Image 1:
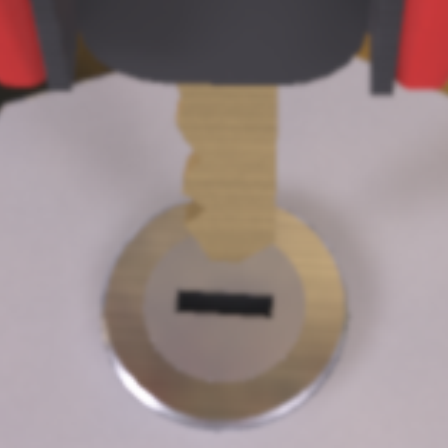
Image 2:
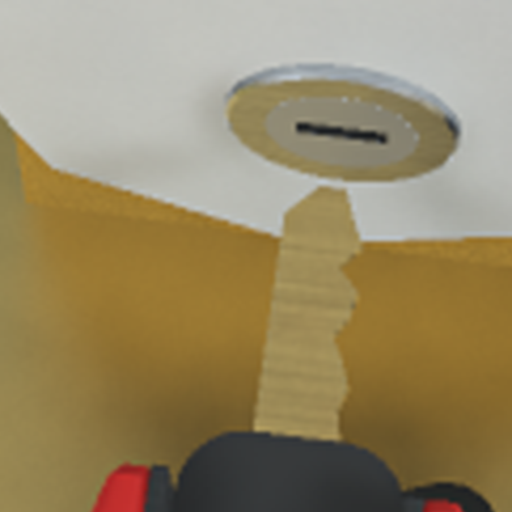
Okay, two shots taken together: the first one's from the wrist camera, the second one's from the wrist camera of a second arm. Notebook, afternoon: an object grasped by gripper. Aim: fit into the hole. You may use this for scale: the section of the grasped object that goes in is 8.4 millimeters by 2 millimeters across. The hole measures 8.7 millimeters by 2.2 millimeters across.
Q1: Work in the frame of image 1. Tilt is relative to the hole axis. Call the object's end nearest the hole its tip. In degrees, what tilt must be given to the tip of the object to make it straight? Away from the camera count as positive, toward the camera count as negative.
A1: +10.5°
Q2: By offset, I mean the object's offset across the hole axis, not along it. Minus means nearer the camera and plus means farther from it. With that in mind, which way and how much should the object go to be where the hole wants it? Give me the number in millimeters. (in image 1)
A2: -2.8 mm
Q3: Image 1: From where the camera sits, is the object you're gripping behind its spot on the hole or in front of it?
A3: Behind
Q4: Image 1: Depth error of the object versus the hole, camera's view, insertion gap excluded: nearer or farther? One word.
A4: farther
